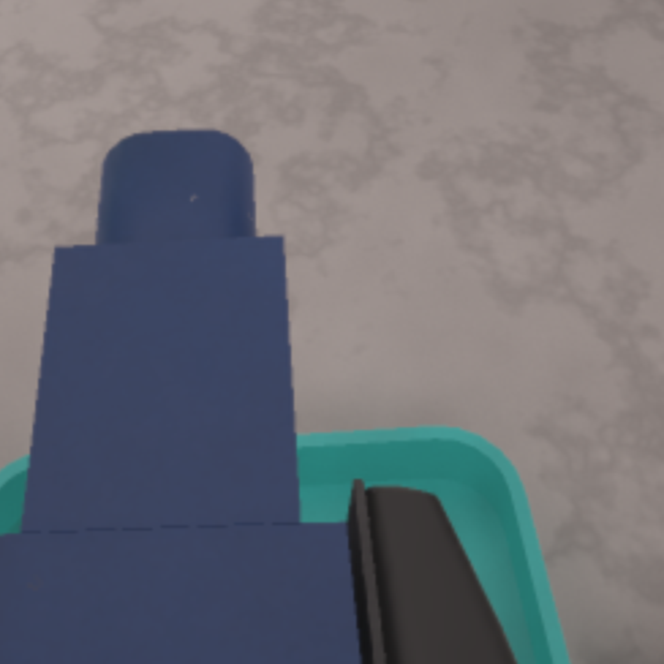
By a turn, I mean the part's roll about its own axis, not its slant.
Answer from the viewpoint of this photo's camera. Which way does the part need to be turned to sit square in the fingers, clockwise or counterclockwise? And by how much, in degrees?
Clockwise, 6.1°
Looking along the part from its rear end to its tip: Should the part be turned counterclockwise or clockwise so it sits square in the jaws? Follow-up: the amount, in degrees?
Clockwise, 6.1°
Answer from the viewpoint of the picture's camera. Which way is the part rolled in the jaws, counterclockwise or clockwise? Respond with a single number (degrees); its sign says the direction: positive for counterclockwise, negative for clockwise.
6.1
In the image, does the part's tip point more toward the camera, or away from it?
Away
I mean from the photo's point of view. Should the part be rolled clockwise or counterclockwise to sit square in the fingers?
Clockwise
